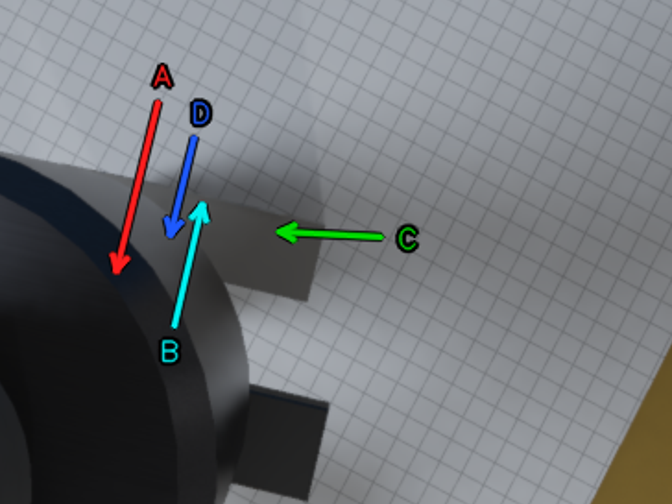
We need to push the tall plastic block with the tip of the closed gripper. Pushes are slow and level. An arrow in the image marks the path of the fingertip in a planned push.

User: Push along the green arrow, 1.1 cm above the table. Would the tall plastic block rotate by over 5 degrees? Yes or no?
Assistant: No
